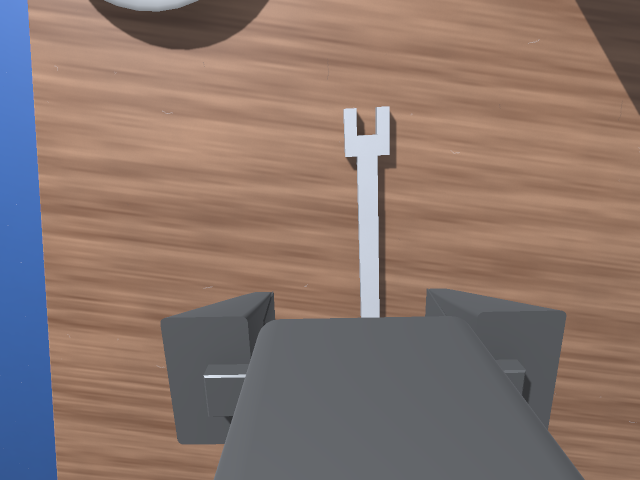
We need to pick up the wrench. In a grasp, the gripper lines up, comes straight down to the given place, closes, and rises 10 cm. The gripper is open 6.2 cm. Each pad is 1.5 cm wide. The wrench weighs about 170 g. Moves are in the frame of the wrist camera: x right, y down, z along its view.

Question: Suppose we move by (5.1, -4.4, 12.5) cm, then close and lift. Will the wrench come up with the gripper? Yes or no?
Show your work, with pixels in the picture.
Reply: Open fingertips: (363, 218) and (449, 216)
Their height above the table: 0.6 cm
Way in: a finger hits the wrench at (363, 228).
Answer: No

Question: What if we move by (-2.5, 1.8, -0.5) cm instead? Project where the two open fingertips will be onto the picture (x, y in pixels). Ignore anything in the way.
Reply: (211, 356) and (366, 353)

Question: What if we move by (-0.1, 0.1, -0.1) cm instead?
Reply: (272, 310) and (424, 307)
